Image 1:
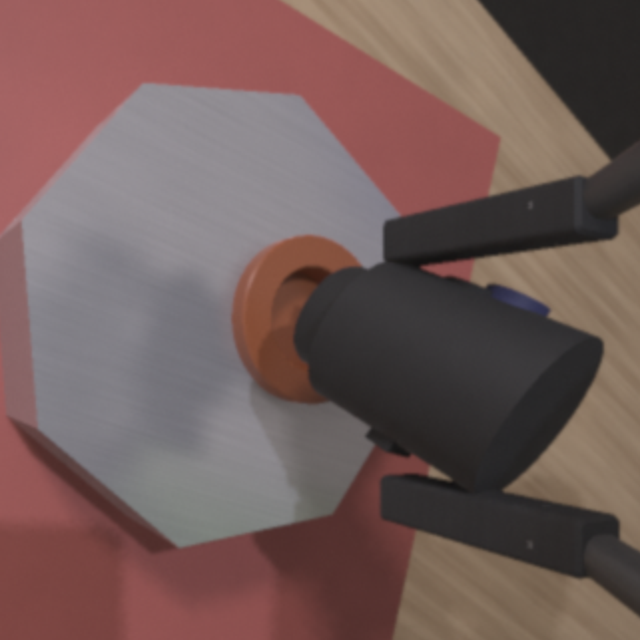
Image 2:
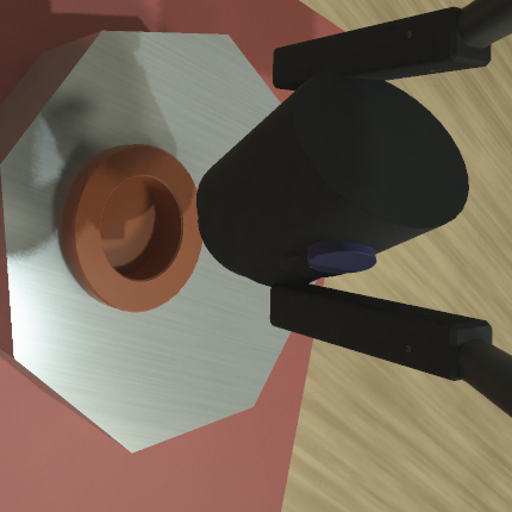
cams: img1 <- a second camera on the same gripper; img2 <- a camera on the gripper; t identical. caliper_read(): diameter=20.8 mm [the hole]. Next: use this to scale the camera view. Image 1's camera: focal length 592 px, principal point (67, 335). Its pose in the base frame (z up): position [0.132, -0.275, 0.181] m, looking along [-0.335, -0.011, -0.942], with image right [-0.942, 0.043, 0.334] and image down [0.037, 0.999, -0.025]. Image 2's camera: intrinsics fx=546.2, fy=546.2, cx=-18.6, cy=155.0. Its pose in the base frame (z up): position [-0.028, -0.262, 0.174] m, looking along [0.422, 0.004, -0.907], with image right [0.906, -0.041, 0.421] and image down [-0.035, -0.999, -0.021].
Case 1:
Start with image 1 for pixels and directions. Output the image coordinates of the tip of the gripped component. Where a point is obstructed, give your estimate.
(331, 314)

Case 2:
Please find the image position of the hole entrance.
(315, 319)

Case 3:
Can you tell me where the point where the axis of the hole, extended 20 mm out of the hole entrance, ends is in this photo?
(403, 312)

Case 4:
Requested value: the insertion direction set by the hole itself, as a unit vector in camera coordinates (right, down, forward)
[-0.33, 0.03, 0.94]

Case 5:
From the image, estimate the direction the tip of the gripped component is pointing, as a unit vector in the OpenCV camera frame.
[-0.49, -0.45, 0.74]

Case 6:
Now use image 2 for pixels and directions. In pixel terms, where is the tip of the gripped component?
(242, 232)

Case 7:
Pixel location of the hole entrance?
(143, 227)

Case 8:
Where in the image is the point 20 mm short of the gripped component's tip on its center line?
(317, 183)

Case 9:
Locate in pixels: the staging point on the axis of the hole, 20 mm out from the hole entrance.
(226, 239)

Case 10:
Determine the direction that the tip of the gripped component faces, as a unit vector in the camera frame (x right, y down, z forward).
[-0.16, 0.49, 0.86]

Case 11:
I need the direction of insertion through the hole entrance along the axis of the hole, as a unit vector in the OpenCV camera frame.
[-0.42, 0.02, 0.91]

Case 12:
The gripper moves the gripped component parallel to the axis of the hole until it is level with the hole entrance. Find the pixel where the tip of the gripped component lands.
(181, 224)

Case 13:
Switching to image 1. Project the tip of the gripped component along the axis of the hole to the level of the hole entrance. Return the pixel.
(272, 319)

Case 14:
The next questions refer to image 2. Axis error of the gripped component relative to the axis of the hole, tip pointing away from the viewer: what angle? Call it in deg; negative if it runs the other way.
19

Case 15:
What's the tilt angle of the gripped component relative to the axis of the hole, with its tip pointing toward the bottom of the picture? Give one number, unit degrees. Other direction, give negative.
26

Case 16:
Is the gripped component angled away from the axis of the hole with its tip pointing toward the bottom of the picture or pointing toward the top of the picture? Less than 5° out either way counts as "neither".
Down

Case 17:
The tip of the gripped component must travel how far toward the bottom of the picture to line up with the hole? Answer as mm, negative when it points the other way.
1.7

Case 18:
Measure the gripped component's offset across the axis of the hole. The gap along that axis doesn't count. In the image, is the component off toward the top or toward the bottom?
Top

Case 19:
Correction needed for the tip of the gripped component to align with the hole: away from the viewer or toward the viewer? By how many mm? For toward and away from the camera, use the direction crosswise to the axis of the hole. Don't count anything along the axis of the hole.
10.1 mm toward

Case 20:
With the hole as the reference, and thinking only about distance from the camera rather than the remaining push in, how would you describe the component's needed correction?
Closer to the camera
